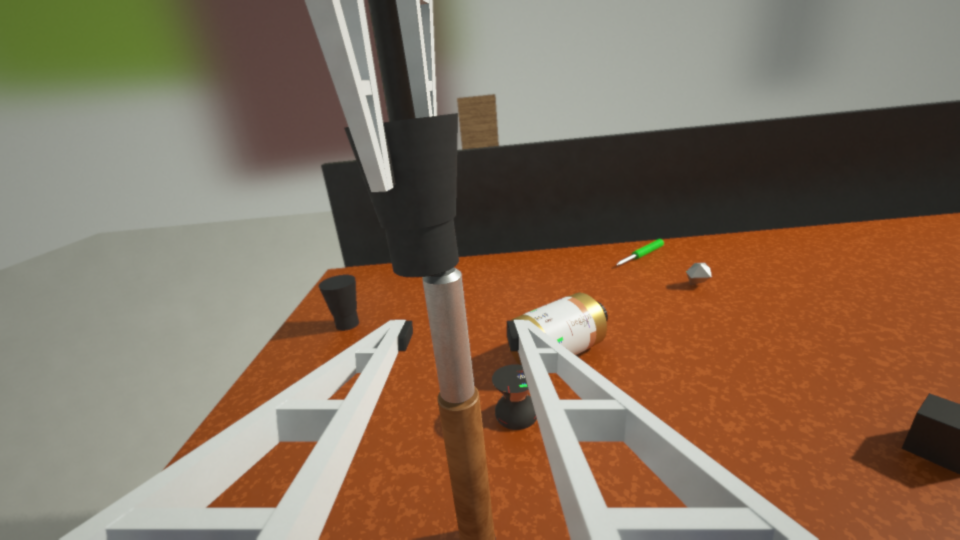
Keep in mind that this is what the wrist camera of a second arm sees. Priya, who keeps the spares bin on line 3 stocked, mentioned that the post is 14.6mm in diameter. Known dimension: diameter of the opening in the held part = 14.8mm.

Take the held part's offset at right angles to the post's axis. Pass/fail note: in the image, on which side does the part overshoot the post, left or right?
Left

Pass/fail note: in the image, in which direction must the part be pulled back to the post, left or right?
Right

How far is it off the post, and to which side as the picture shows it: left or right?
5.1 mm to the left

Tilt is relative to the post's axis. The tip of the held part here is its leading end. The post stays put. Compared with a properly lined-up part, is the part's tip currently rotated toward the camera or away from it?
The tip is rotated 2° toward the camera.
